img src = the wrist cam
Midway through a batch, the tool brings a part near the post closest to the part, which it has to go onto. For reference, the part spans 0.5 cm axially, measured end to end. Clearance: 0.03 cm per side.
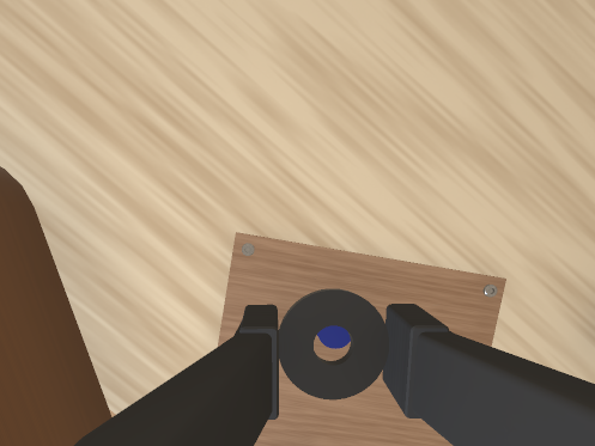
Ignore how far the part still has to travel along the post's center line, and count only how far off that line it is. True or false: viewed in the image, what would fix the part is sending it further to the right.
True
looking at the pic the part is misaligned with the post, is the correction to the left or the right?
to the right
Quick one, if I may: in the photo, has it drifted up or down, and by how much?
Down, 3 mm
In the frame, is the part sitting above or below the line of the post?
Below
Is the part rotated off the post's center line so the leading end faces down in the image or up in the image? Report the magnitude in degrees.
0°
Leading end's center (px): (331, 341)
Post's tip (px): (335, 330)
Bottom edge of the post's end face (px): (335, 348)
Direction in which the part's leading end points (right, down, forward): [-0.02, -0.09, 1.00]
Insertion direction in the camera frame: [-0.02, -0.09, 1.00]
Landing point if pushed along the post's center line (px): (331, 341)
